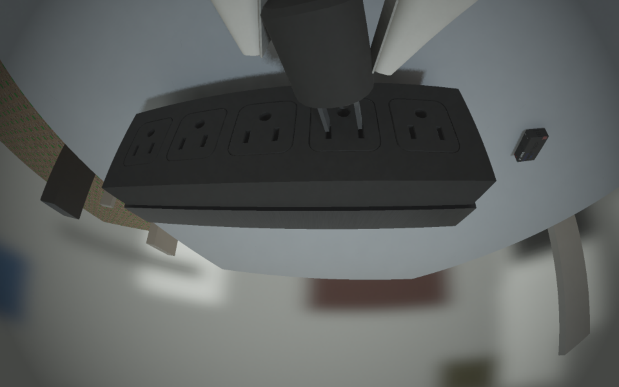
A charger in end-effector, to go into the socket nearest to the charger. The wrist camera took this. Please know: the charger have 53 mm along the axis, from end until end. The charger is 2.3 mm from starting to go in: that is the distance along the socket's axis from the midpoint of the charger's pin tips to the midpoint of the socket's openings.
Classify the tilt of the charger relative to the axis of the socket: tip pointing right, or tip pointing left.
right

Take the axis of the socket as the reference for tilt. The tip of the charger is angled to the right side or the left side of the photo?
It is angled to the right side.

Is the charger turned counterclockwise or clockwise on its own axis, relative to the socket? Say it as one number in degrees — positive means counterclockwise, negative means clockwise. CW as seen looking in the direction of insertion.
-3

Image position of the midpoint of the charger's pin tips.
(343, 115)

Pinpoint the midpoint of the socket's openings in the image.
(344, 121)

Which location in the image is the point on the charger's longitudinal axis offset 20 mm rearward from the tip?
(334, 76)

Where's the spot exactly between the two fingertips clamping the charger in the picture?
(318, 53)

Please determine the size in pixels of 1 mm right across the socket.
2.5

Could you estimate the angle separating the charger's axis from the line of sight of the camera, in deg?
46

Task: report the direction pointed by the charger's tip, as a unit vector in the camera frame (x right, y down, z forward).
[0.26, 0.45, 0.85]

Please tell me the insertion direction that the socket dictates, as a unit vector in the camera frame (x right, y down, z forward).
[0.12, 0.45, 0.89]

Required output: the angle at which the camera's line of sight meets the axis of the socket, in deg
43

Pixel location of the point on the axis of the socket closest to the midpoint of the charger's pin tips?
(343, 118)

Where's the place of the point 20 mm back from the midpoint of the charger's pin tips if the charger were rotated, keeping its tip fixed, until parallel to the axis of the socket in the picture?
(343, 75)

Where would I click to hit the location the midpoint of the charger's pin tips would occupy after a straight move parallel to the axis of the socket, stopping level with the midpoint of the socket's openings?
(343, 119)

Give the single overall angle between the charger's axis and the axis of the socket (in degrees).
9
